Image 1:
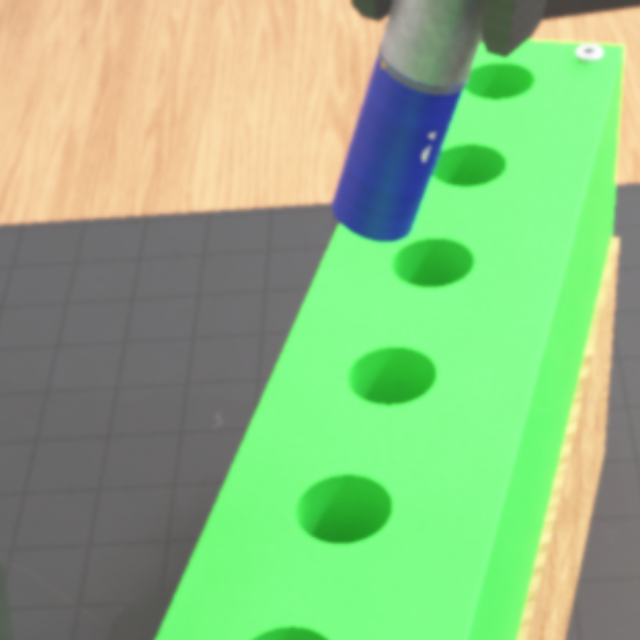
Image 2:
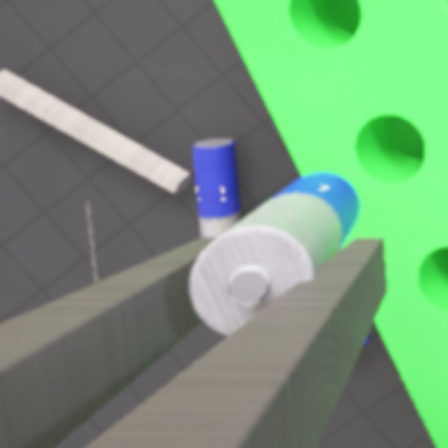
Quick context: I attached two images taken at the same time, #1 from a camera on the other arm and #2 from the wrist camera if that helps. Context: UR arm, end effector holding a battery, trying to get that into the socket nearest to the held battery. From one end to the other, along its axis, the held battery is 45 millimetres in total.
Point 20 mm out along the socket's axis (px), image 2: [340, 184]
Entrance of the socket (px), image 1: [392, 375]
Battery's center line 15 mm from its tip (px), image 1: [407, 112]

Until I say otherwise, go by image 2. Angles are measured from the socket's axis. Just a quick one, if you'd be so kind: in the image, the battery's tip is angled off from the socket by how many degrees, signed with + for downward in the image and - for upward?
+9.6°

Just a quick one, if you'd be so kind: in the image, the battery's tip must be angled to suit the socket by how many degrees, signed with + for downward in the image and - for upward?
-9.6°

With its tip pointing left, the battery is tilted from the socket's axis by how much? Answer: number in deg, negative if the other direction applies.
17.5

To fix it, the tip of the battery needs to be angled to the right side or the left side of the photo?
It needs to be angled to the right side.

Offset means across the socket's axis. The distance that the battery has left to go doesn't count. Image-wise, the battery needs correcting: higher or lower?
Higher

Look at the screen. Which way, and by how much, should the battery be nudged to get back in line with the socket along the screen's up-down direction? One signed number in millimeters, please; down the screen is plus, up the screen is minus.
-1 mm
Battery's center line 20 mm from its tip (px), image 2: [296, 234]
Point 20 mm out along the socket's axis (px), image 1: [382, 254]
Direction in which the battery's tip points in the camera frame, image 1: [-0.27, 0.58, 0.77]
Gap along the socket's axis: 26 mm
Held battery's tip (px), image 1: [371, 217]
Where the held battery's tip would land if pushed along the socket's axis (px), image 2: [391, 157]
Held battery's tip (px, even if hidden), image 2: [321, 208]
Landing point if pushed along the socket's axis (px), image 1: [386, 381]
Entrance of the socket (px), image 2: [390, 148]
